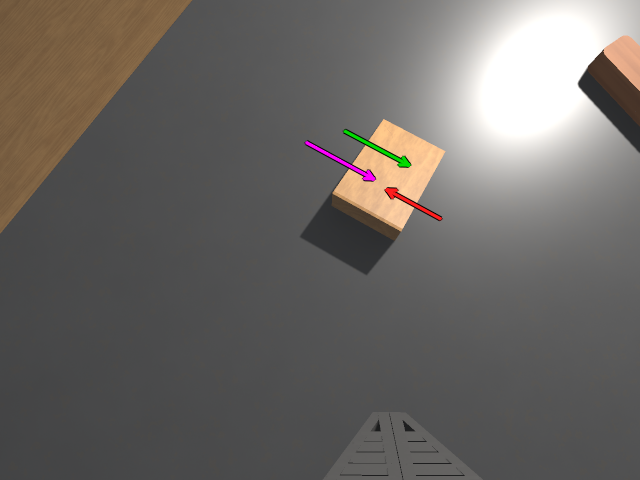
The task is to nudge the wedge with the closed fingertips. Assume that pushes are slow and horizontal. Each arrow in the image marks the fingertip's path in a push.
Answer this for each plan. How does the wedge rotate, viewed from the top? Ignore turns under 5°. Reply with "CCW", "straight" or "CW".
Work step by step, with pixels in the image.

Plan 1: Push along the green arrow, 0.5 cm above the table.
Center of mass: (383, 186)
Path: (345, 131) to (408, 165)
Looking along the push, its line passes 2.5 cm left of the center of mass.
Pushing on the left turns it clockwise.
Answer: CW
